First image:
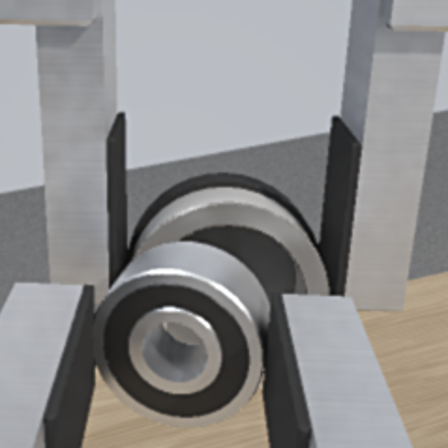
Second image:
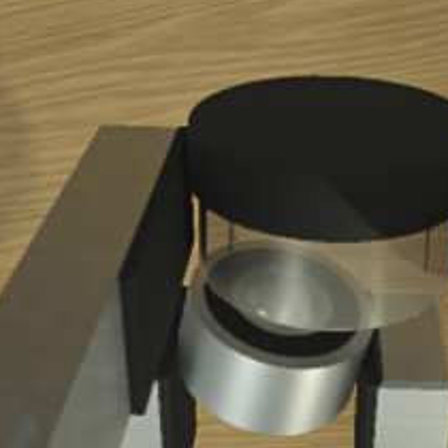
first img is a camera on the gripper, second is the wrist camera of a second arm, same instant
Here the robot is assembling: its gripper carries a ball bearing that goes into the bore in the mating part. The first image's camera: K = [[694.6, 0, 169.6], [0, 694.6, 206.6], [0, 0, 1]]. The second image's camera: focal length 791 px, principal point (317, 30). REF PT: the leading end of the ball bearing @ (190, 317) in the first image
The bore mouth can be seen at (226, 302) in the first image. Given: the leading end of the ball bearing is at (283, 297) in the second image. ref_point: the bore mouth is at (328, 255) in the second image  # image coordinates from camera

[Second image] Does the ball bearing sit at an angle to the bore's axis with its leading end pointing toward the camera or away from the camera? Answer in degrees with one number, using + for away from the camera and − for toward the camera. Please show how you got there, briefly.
Leading end at (283, 297)
10 mm back along its center line: (270, 345)
If it were straight, that would be at (282, 350)
The difference has a component of 4.0 px away from the camera
At about 3.69 px/mm, that's 4.0 / 3.69 = 1.1 mm
Its tail end leans asin(1.1 / 10) = 6° that way, so its leading end points toward the camera
Answer: -6
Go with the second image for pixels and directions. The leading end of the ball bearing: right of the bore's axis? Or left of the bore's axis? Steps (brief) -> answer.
Leading end at (283, 297), bore at (328, 255)
Gap along the axis ≈ 8.2 mm
Pushed straight in, it lands at (283, 253)
Its miss has a component of 44.2 px left
Scale that way ≈ 6.12 px/mm
Offset = 44.2 / 6.12 = 7.2 mm
Answer: left
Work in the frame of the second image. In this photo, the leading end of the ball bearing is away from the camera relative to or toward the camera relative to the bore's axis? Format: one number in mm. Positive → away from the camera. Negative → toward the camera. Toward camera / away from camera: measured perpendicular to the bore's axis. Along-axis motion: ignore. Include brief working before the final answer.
The second image: leading end at (283, 297), bore at (328, 255)
The first image: leading end at (190, 317), bore at (226, 302)
Let g be the gap along the axis, d the offset away from the second image's camera, and s the offset to the right in the second image
s ≈ -7.2 mm
In the second image it looks 7.1 mm out along the axis: 0.87 g - 0.49 d - 0.02 s = 7.1
In the first image it looks 2.1 mm out along the axis: 0.36 g + 0.92 d + 0.18 s = 2.1
Solving: g = 8.3 mm, d = 0.5 mm
Answer: 0.5
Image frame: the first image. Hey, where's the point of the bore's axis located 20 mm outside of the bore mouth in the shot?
(231, 343)
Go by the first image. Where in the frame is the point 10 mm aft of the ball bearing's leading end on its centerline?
(178, 343)
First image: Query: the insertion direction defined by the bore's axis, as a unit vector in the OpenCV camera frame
[0.03, -0.23, 0.97]
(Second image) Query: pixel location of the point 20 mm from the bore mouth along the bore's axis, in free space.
(324, 362)
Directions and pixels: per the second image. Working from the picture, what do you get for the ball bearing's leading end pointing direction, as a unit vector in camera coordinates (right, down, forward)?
[0.23, -0.92, -0.33]
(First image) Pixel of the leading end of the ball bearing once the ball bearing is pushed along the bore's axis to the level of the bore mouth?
(190, 302)
